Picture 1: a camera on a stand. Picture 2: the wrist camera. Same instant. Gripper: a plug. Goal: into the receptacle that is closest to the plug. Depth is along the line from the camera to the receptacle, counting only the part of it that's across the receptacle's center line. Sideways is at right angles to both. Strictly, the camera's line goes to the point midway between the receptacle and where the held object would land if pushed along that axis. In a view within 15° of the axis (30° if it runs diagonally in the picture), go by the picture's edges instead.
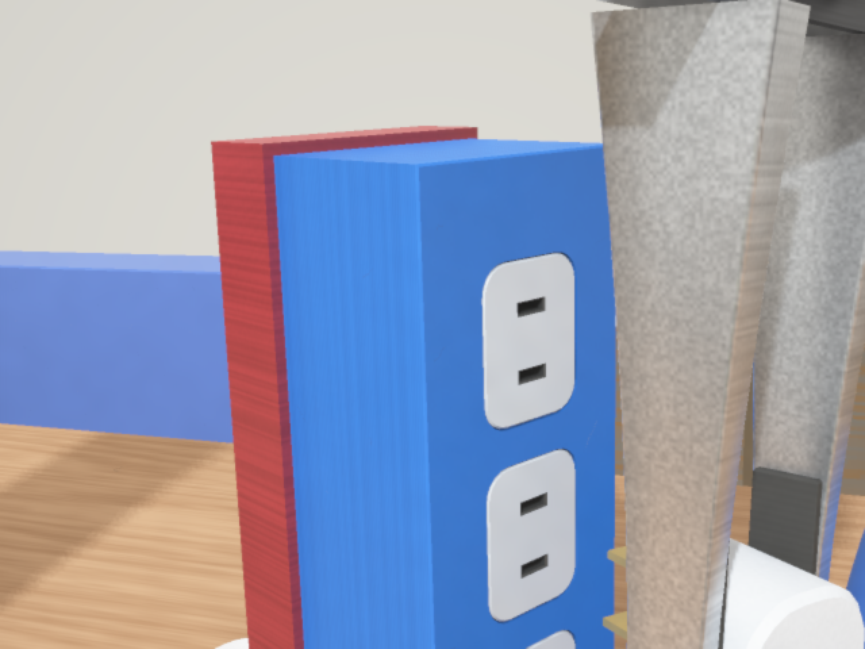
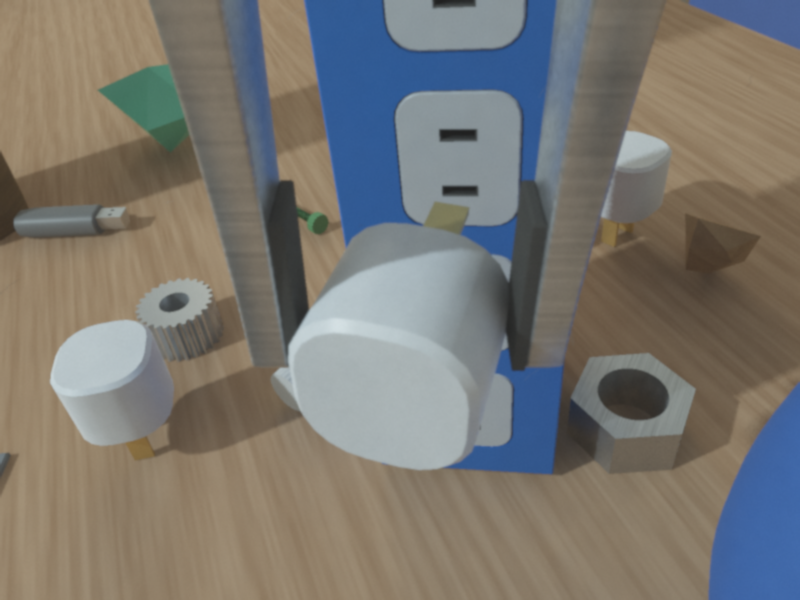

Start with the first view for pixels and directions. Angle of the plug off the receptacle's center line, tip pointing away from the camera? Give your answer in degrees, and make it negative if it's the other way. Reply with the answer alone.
8
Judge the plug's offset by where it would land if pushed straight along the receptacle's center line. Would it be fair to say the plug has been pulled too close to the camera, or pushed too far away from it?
pushed
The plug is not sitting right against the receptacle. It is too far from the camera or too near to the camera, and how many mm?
Too far from the camera, by 1 mm.
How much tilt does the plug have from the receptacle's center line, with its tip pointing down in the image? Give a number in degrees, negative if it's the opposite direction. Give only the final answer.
-5
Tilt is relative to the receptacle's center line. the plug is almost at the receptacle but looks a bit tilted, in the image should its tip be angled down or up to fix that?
its tip should be angled down.
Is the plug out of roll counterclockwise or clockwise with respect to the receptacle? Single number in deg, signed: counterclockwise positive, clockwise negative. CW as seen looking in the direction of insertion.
-4
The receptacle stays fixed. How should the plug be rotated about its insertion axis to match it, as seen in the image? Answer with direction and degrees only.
counterclockwise 4 degrees
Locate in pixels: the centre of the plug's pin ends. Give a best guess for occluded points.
(617, 583)
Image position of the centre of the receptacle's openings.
(534, 535)
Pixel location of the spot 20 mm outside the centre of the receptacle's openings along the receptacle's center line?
(616, 567)
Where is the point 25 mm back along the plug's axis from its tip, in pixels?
(722, 641)
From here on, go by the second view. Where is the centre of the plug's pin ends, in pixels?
(450, 235)
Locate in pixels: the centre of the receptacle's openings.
(459, 164)
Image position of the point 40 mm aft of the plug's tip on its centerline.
(382, 398)
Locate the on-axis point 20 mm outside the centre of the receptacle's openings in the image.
(451, 220)
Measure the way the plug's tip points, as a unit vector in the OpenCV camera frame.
[0.29, -0.65, 0.70]
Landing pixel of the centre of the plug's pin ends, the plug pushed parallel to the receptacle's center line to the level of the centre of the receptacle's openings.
(458, 177)
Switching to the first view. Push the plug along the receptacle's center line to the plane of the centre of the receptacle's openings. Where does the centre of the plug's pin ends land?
(533, 550)
